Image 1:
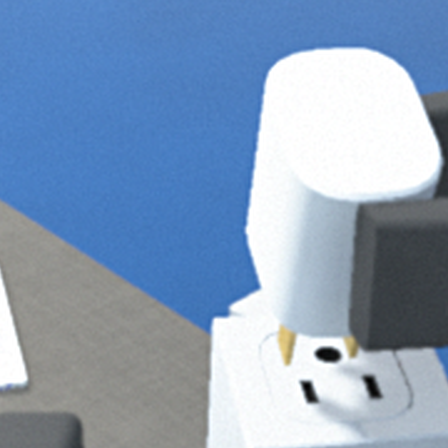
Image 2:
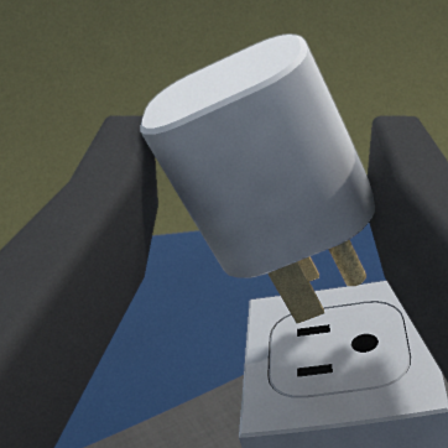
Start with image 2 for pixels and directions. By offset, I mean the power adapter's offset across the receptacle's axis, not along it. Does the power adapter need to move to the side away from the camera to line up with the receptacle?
No

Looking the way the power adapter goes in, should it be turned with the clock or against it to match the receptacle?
With it

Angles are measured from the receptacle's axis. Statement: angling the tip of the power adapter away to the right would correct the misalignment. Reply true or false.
false

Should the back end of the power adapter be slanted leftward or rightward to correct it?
It should be slanted rightward.

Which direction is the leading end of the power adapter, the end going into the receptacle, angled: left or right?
right
